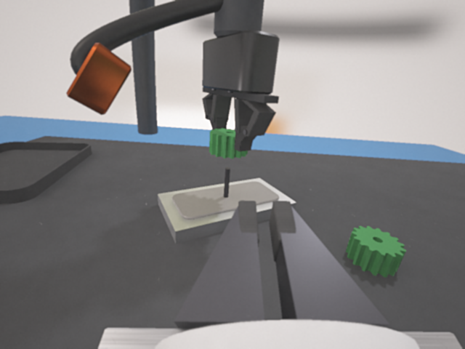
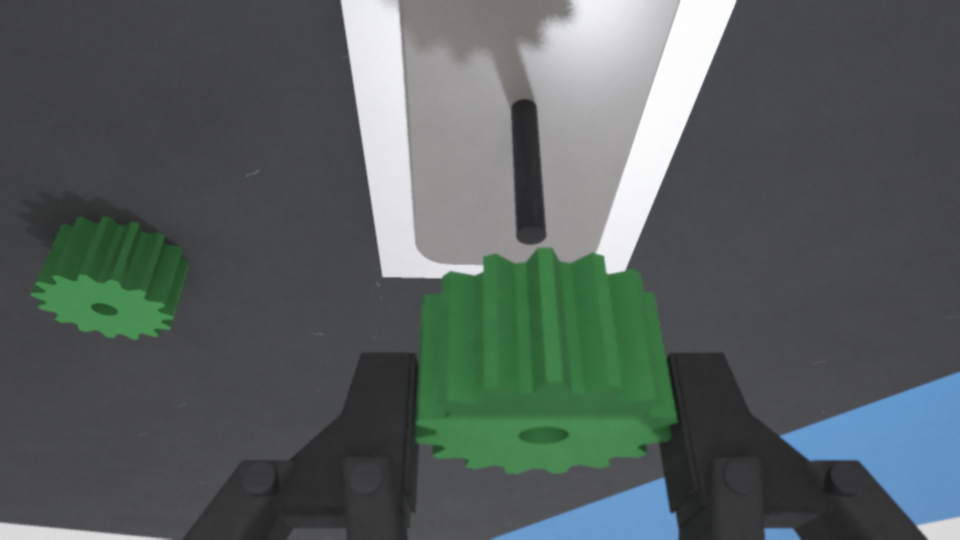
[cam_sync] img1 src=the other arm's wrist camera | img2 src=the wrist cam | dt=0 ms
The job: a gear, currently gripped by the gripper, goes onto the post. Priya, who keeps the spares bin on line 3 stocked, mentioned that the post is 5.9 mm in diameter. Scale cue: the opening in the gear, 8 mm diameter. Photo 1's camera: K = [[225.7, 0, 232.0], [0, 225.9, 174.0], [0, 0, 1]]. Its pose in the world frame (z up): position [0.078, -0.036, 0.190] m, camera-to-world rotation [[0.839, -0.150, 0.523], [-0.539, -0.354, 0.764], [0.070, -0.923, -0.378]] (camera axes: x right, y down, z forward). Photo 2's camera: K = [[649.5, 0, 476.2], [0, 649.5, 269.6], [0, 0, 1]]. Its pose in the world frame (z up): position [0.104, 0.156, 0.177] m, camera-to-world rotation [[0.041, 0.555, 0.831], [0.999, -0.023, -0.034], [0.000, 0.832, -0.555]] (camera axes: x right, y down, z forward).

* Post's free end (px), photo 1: [227, 168]
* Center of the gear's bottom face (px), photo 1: [228, 152]
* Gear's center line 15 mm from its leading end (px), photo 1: [229, 139]
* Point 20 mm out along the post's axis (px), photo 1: [228, 151]
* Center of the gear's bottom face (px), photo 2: [536, 315]
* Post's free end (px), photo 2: [531, 236]
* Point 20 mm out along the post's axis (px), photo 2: [536, 325]
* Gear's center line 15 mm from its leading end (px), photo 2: [541, 393]
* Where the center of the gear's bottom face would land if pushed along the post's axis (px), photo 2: [531, 234]
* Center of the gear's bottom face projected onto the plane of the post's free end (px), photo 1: [227, 168]
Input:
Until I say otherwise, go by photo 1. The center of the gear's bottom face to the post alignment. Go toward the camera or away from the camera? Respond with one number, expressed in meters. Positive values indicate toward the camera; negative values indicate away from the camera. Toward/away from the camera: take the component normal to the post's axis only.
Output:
-0.0003
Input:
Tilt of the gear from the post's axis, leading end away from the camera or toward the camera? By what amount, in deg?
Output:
0°
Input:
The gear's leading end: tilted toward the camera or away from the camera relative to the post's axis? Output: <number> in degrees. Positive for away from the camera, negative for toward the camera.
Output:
0
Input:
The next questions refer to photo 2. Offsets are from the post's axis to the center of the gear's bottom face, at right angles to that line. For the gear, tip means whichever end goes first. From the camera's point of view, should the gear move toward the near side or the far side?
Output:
Toward the far side.
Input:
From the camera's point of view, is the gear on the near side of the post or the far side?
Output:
The near side.
